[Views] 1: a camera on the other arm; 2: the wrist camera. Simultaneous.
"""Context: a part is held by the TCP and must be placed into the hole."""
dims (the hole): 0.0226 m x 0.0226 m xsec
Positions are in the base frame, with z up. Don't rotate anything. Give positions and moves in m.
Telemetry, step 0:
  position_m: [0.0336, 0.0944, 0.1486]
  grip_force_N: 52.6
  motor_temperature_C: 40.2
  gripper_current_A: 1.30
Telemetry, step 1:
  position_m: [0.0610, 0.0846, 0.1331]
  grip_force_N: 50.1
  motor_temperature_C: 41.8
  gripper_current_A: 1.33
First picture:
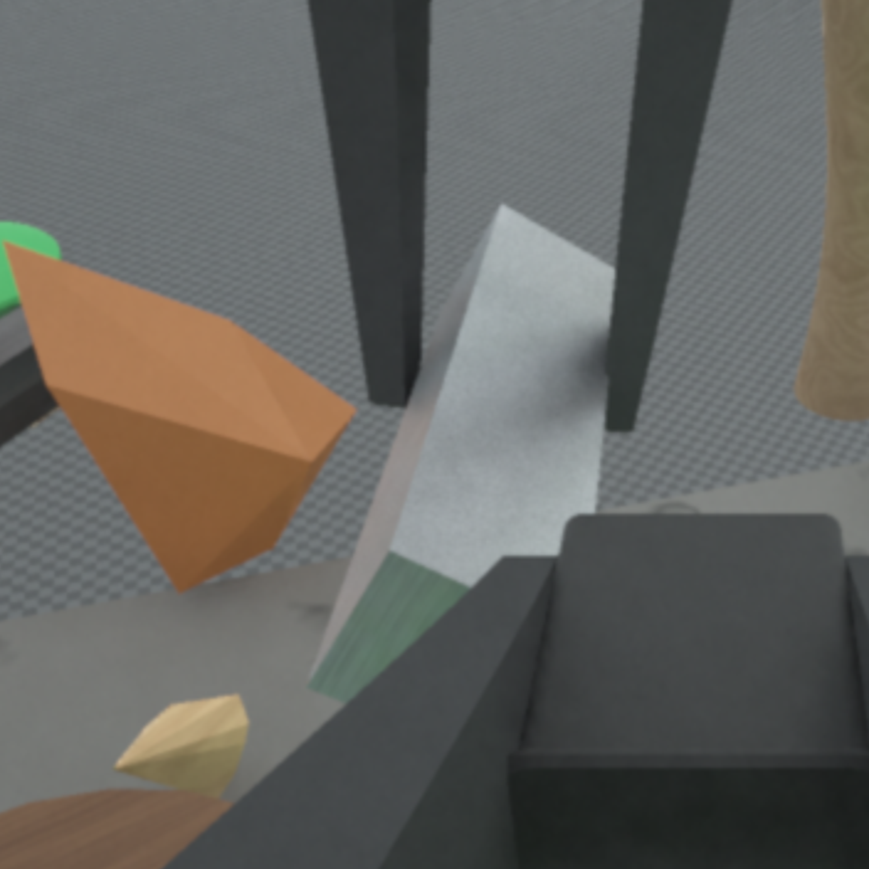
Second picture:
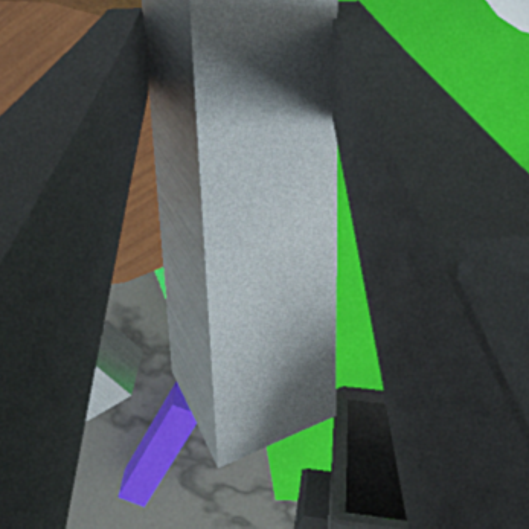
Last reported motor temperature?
41.8 C
